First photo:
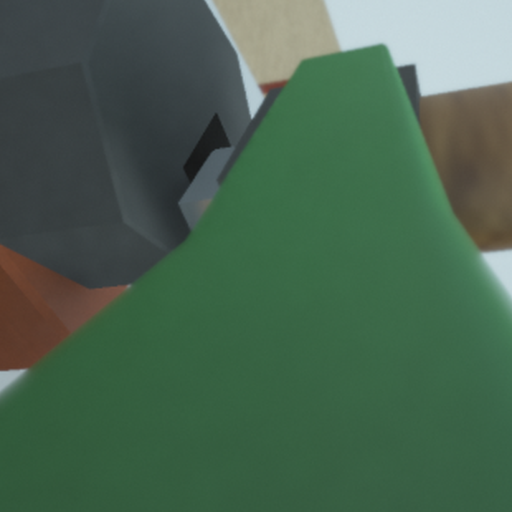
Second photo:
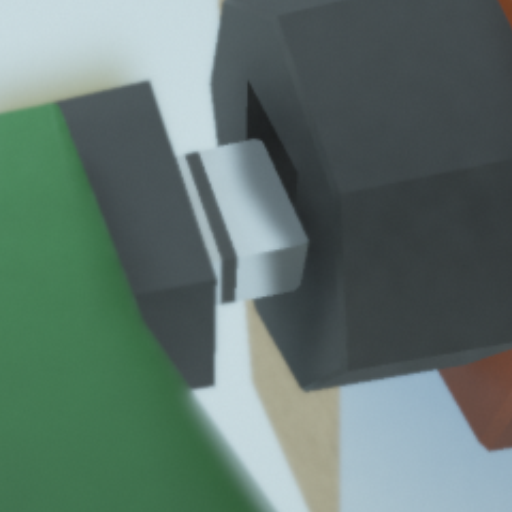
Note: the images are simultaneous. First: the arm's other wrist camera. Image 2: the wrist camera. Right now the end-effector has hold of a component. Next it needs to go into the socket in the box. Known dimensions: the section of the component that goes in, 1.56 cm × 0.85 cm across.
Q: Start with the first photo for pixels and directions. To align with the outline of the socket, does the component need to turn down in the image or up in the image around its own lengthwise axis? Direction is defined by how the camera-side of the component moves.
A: Down
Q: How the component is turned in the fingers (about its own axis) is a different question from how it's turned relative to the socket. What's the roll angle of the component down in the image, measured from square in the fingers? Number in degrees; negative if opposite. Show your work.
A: Across its tip, its midline runs from (196, 175) to (213, 216)
Square in the fingers, that would run from (194, 178) to (215, 213)
So it's rolled about 11° up in the image
Answer: -11
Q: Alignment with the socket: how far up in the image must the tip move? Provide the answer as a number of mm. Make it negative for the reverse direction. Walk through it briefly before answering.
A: Tip at (205, 196), socket at (212, 162)
Gap along the axis ≈ 1.7 mm
Pushed straight in, it lands at (195, 197)
Its miss has a component of 32.8 px down in the image
Scale that way ≈ 5.89 px/mm
Offset = 32.8 / 5.89 = 5.6 mm
Answer: 5.6
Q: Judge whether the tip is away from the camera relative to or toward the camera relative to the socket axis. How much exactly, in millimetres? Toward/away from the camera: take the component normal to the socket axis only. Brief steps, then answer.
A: The first photo: tip at (205, 196), socket at (212, 162)
The second photo: tip at (280, 211), socket at (268, 156)
Let g be the gap along the axis, d the offset away from the first photo's camera, and s the offset downward in the first photo
s ≈ 5.6 mm
In the first photo it looks -1.9 mm out along the axis: 0.9 g + 0.44 d - 0.01 s = -1.9
In the second photo it looks 6.3 mm across the axis (down is positive): -0.98 d - 0.21 s = 6.3
Solving: g = 1.7 mm, d = -7.6 mm
Answer: Toward, 7.6 mm
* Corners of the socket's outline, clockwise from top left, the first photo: (216, 111), (236, 158), (208, 218), (182, 167)
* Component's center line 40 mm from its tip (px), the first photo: (453, 162)
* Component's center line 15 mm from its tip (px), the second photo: (147, 238)
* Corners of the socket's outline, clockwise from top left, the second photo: (247, 79), (298, 173), (291, 238), (245, 143)
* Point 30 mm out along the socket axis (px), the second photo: (29, 207)
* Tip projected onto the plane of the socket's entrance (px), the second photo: (296, 208)
